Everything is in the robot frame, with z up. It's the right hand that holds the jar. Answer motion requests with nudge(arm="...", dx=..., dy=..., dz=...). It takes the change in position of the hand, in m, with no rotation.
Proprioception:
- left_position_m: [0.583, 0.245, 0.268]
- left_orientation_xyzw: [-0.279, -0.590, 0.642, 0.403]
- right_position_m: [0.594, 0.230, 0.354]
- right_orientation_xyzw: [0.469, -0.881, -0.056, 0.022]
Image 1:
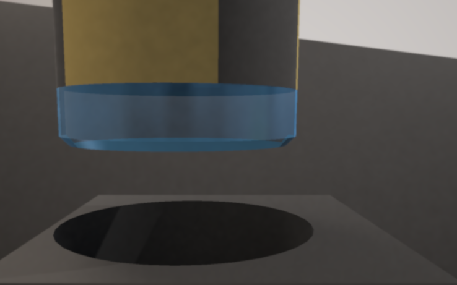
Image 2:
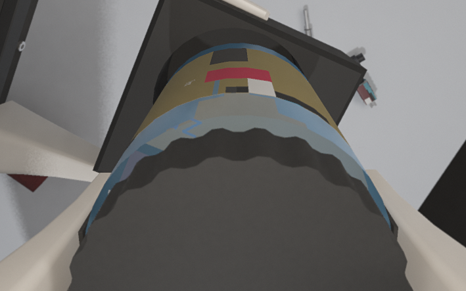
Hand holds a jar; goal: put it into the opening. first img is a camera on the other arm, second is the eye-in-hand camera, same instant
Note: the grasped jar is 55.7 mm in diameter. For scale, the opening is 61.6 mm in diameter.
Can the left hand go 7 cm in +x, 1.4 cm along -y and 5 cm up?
nudge(arm="left", dx=0.070, dy=-0.014, dz=0.050)
